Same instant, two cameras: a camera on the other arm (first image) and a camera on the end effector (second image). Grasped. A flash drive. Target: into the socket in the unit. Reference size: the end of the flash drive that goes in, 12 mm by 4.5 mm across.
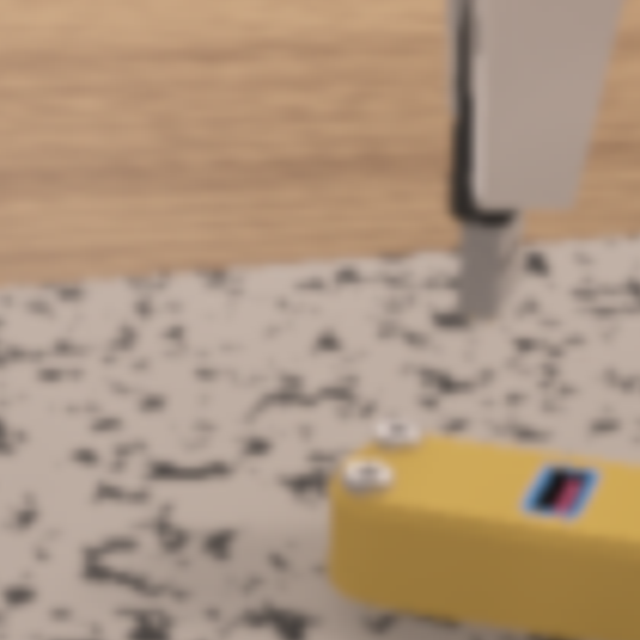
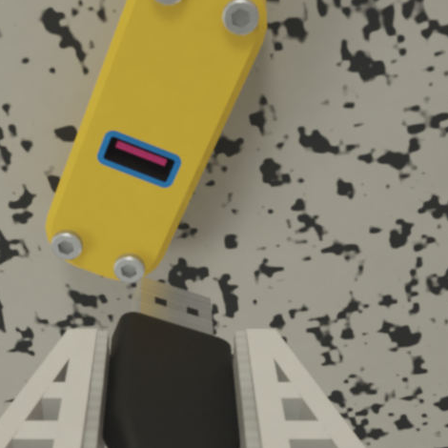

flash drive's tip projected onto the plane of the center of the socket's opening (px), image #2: (183, 214)
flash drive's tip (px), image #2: (171, 297)
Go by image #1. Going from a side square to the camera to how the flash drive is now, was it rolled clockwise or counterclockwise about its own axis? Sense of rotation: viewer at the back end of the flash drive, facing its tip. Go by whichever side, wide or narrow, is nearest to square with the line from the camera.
clockwise
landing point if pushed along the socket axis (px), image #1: (477, 522)
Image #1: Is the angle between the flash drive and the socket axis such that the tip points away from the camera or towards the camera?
away
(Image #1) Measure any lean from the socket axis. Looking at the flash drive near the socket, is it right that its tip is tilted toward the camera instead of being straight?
No
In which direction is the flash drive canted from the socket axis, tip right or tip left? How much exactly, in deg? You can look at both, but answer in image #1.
1° left
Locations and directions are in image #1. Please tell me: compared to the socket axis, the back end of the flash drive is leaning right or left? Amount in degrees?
1° right
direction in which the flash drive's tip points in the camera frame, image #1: [-0.05, 0.87, 0.48]
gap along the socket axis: 27 mm
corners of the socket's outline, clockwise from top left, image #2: (111, 135), (175, 160), (166, 182), (102, 158)
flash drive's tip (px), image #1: (487, 298)
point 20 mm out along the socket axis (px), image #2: (125, 212)
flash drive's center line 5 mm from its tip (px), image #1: (490, 257)
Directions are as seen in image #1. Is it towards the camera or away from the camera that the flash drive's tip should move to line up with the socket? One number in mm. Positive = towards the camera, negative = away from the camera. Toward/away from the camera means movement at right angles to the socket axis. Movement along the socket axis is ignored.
-10
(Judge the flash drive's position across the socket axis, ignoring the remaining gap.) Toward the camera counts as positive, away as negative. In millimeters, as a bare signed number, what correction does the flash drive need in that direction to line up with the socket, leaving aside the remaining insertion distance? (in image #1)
-10
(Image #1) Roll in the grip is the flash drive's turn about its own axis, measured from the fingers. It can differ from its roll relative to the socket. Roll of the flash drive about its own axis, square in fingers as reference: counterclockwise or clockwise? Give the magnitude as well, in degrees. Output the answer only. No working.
21° clockwise
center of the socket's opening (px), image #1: (560, 490)
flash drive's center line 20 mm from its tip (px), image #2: (171, 376)
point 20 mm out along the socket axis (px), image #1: (570, 334)
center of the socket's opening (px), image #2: (139, 159)
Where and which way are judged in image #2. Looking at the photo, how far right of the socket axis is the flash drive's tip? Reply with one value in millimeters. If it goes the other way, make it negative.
10
